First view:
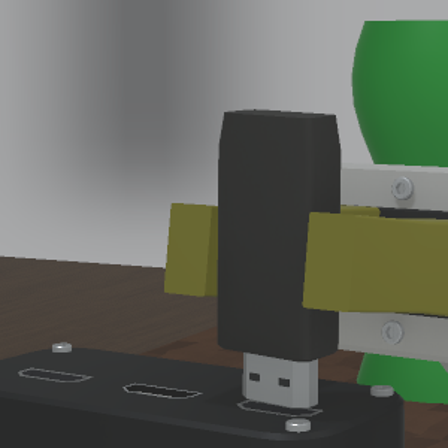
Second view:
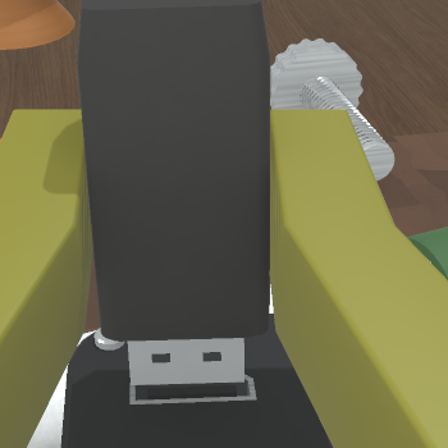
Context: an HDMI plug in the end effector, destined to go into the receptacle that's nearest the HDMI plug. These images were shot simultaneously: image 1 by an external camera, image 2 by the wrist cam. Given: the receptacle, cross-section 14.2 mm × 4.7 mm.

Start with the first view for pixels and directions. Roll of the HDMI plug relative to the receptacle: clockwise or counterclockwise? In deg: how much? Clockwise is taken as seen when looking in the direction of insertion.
Clockwise, 3°
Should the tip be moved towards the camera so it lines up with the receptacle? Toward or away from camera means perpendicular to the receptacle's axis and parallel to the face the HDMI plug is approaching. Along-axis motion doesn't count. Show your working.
The first view: tip at [276, 401], receptacle at [276, 408]
The second view: tip at [187, 373], receptacle at [191, 385]
Let g be the gap along the axis, d the offset away from the first view's camera, and s the offset to the right in the first view
s ≈ 0.1 mm
In the first view it looks 1.2 mm out along the axis: 0.97 g + 0.24 d = 1.2
In the second view it looks 1.5 mm out along the axis: 0.75 g - 0.53 d - 0.39 s = 1.5
Solving: g = 1.4 mm, d = -0.9 mm
Answer: No
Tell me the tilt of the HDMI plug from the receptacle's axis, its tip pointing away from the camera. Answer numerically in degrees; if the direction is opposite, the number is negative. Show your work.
Tip at [276, 401]
30 mm back along its center line: [278, 228]
If it were straight, that would be at [275, 228]
The difference has a component of 0.6 px towards the camera
At about 0.76 px/mm, that's 0.6 / 0.76 = 0.8 mm
Its top leans asin(0.8 / 30) = 2° that way, so its tip points away from the camera
Answer: +2
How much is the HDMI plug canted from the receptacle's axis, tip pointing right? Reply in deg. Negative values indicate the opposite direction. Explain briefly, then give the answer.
Tip at [276, 401]
30 mm back along its center line: [278, 228]
If it were straight, that would be at [275, 228]
The difference has a component of 3.1 px right
At about 5.84 px/mm, that's 3.1 / 5.84 = 0.5 mm
Its top leans asin(0.5 / 30) = 1° that way, so its tip points left
Answer: -1
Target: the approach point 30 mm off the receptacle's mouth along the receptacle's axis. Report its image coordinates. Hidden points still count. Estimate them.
[275, 236]
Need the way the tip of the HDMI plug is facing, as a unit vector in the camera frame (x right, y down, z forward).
[-0.01, 1.00, 0.07]
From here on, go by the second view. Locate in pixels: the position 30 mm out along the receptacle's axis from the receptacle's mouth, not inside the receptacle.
[191, 176]
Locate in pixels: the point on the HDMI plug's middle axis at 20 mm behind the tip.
[181, 237]
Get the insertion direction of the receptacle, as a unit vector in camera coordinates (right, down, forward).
[0.01, 0.90, 0.44]
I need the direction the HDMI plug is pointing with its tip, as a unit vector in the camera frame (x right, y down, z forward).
[0.04, 0.90, 0.43]
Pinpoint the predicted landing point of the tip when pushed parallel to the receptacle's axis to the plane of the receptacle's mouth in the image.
[187, 382]
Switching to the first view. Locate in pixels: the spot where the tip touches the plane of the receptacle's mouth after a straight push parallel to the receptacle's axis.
[276, 410]
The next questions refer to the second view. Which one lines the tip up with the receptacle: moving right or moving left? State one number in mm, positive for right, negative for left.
+0.5
